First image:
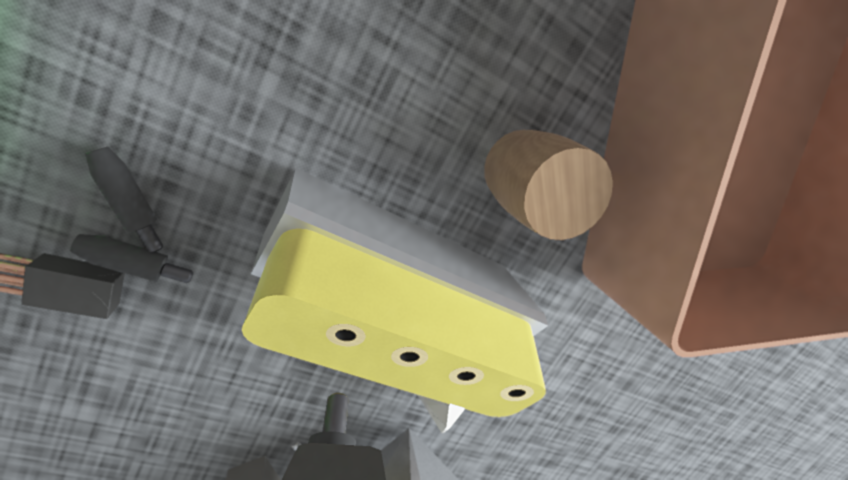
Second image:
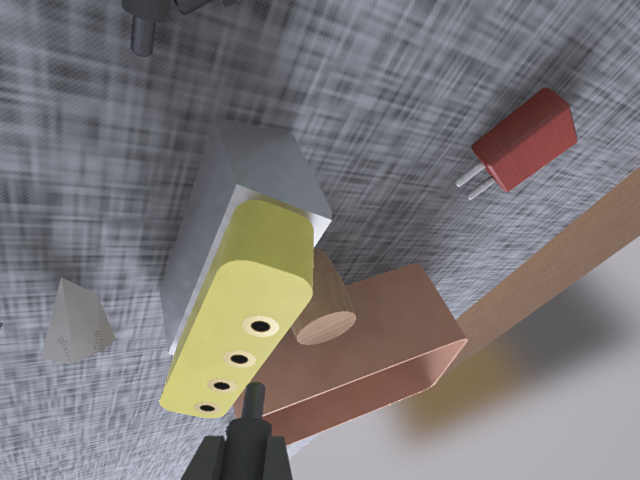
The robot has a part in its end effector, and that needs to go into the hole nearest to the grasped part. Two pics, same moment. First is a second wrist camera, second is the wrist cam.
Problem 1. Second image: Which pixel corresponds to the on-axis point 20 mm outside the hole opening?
[251, 388]

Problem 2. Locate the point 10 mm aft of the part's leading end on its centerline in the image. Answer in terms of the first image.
[333, 436]

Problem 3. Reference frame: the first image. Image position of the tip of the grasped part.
[338, 396]

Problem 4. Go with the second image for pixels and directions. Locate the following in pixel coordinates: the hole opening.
[260, 326]

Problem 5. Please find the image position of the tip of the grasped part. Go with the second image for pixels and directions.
[256, 384]

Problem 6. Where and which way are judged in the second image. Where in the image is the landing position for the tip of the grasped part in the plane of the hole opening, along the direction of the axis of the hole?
[263, 327]

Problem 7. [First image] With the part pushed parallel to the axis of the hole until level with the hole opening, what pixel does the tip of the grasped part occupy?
[347, 333]

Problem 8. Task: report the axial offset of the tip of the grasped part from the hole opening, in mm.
18.6 mm

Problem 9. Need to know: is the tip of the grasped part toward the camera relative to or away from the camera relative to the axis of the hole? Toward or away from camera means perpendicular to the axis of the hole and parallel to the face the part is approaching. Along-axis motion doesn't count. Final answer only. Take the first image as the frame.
toward

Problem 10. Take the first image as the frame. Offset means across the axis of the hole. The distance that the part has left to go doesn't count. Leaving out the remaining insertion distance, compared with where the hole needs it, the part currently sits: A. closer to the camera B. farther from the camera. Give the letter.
A

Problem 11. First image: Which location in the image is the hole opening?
[345, 335]

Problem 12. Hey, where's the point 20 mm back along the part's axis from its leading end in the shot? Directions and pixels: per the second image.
[245, 465]

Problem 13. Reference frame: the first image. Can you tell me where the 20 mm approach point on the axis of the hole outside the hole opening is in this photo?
[335, 402]

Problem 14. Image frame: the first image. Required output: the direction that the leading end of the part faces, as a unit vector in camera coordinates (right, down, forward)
[-0.01, -0.68, 0.74]

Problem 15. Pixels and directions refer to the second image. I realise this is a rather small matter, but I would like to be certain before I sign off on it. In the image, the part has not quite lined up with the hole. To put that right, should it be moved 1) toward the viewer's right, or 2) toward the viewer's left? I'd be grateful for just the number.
2

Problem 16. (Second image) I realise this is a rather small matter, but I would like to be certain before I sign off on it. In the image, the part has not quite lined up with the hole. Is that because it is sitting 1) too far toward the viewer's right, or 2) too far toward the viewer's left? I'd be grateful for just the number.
1
